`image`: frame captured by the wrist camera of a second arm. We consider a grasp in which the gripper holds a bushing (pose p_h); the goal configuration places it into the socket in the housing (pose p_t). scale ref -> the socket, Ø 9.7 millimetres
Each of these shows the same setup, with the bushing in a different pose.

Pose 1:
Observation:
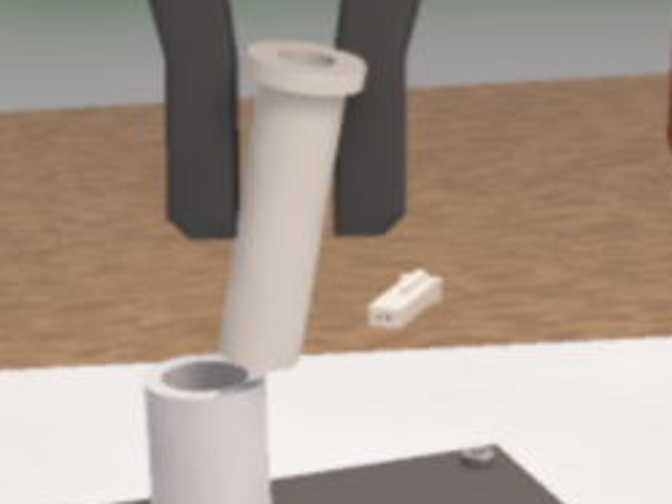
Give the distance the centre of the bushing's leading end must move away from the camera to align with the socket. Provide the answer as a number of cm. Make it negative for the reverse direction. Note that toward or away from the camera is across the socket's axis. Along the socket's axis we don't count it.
0.3
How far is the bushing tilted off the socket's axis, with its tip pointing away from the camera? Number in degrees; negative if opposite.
3
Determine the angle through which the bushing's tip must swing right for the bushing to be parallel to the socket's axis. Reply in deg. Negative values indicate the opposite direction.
10
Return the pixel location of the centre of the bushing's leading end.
(259, 354)
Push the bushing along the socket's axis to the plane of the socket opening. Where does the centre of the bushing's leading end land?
(260, 384)

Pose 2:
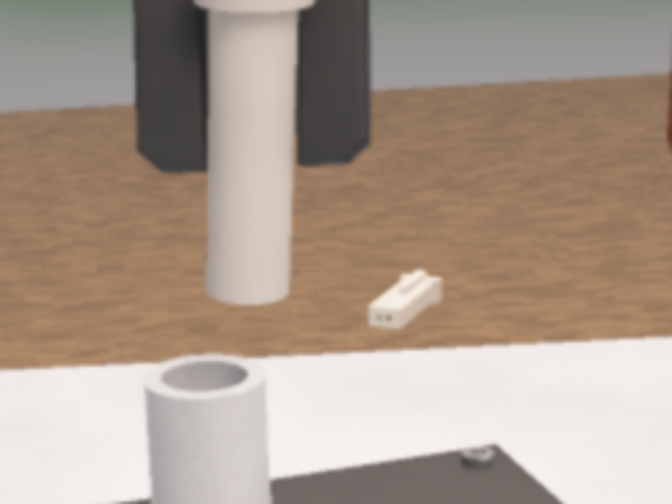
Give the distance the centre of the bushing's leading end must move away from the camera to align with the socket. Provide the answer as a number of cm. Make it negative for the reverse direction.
0.2
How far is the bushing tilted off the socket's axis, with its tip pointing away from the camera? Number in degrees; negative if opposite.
1
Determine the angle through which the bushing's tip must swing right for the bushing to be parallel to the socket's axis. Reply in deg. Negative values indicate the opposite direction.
3
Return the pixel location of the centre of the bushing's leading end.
(247, 290)
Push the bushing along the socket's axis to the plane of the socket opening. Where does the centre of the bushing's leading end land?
(251, 381)

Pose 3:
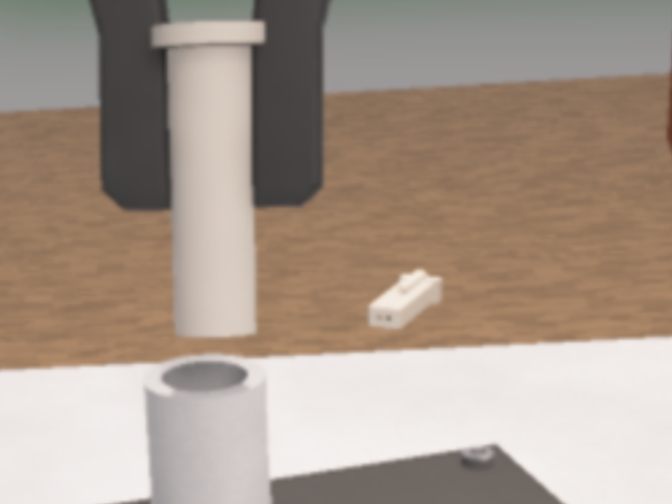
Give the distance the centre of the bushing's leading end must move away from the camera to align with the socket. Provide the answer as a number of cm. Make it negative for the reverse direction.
0.2
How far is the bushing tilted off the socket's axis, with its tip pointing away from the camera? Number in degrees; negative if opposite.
-13
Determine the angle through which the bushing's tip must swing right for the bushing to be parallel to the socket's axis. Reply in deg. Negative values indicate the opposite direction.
1
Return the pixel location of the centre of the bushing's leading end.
(215, 332)
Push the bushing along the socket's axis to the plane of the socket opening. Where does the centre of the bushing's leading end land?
(217, 380)

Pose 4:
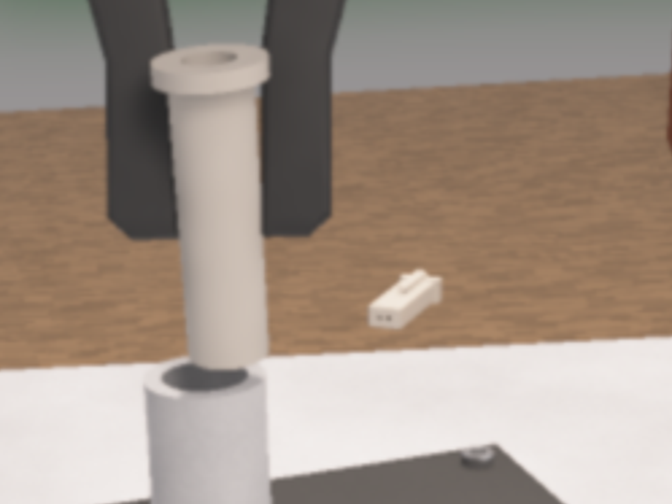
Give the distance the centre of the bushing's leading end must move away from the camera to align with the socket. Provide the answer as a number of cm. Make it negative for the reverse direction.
0.1
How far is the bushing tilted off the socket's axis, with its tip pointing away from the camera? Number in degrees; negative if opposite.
3
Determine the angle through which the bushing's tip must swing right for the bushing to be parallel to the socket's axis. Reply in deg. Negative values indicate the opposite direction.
-1
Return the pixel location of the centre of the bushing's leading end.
(228, 353)
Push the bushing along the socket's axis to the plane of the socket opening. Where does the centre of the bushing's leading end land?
(229, 378)

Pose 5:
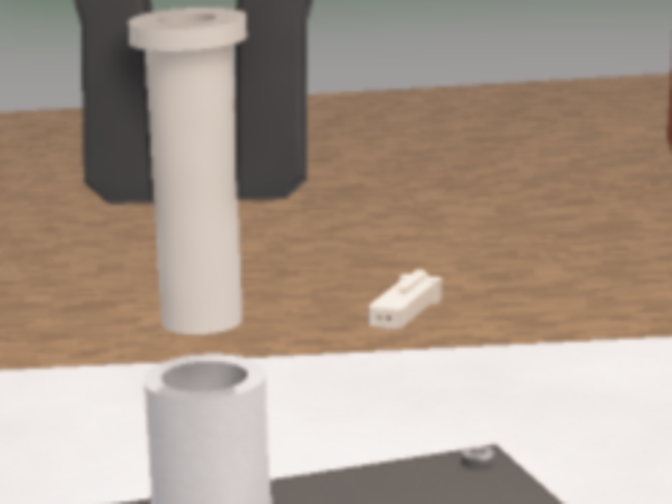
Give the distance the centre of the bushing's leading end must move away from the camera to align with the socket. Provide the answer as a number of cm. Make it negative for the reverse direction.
0.0
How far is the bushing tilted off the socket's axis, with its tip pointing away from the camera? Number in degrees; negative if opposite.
0
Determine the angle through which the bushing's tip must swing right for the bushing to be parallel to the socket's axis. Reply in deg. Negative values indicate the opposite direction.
0
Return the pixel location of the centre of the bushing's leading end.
(201, 320)
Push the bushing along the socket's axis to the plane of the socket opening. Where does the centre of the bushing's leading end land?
(204, 376)

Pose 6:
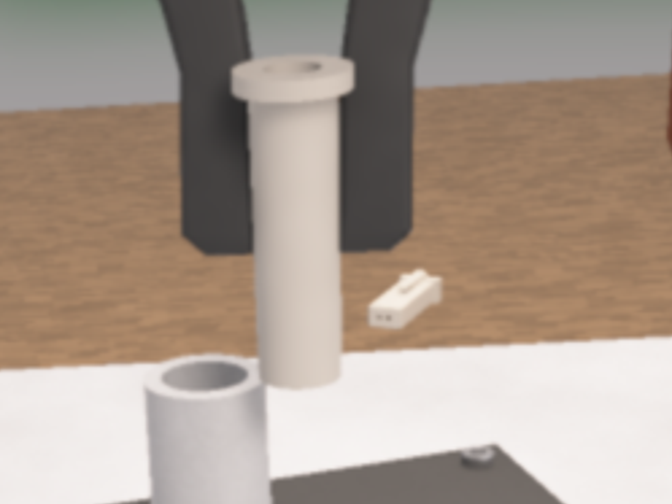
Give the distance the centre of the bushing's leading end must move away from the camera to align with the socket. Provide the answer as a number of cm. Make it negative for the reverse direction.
0.8
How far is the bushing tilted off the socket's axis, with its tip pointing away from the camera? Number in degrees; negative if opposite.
0
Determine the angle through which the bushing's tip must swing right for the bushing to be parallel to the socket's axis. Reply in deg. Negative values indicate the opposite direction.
0
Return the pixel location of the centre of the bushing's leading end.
(300, 375)
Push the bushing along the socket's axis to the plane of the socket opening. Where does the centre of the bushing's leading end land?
(300, 397)

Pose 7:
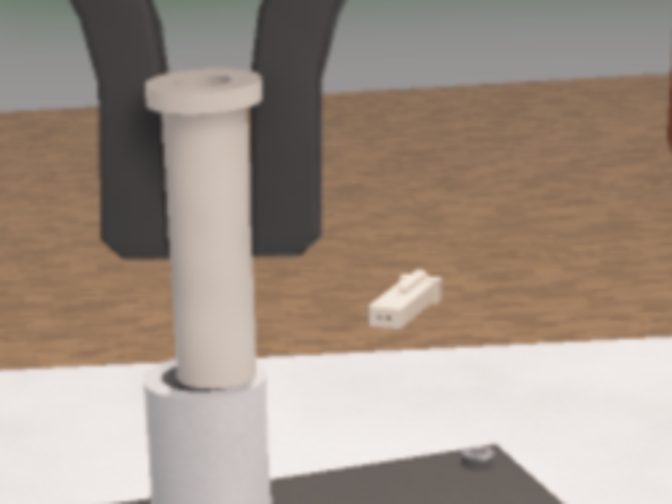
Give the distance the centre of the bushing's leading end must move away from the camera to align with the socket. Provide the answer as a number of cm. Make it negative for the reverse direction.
0.0
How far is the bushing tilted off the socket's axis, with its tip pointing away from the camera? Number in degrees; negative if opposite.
0
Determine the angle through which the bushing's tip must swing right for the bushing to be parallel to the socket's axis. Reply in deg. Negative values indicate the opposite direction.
0
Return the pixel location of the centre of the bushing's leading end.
(216, 374)
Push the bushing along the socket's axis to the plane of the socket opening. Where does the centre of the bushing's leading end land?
(216, 375)

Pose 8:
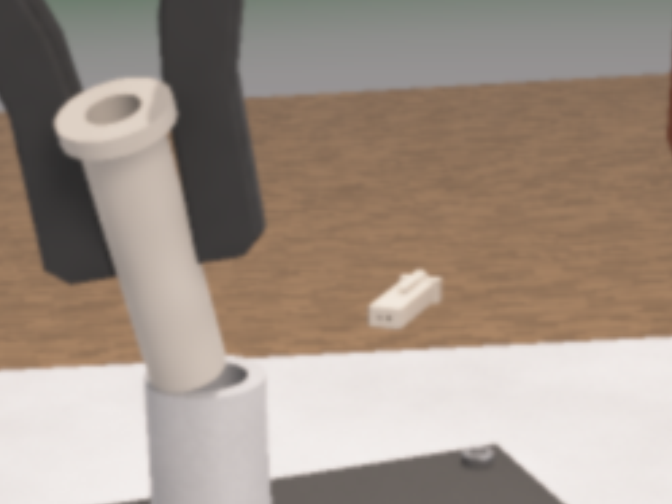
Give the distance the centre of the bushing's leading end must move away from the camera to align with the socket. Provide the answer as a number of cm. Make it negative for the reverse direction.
0.1
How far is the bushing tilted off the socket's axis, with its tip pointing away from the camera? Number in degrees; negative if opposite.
16
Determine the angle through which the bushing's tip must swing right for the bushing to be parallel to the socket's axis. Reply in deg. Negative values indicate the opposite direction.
-11
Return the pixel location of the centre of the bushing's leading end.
(187, 367)
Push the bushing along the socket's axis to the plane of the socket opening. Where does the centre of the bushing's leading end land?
(187, 380)
